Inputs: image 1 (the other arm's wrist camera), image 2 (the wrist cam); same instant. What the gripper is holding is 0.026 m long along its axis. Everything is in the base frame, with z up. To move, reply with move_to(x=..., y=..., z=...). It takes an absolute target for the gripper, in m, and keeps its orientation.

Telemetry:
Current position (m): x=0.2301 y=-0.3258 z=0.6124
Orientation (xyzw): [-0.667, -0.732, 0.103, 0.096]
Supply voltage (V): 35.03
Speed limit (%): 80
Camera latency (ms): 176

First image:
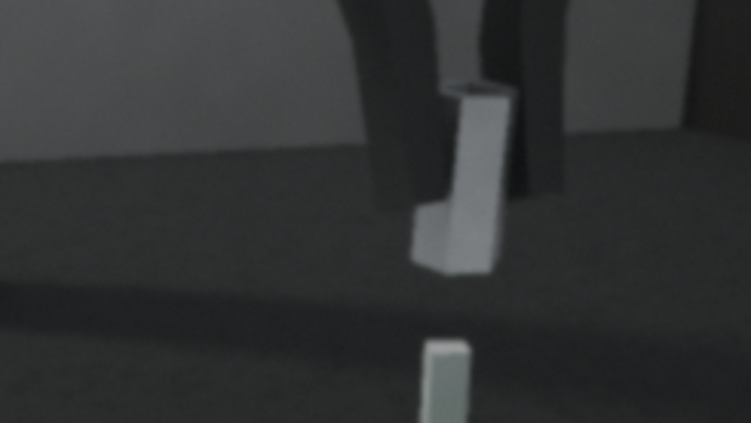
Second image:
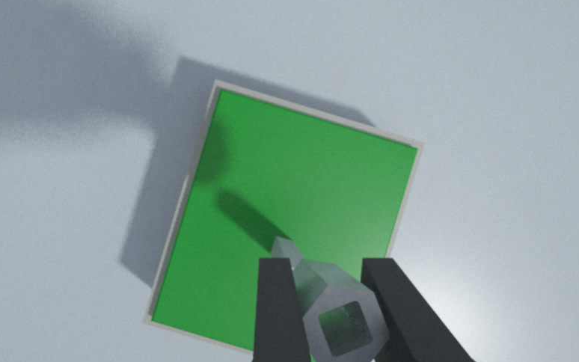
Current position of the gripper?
x=0.2301 y=-0.3258 z=0.6124
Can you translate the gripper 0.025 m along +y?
move_to(x=0.2301, y=-0.3008, z=0.6124)
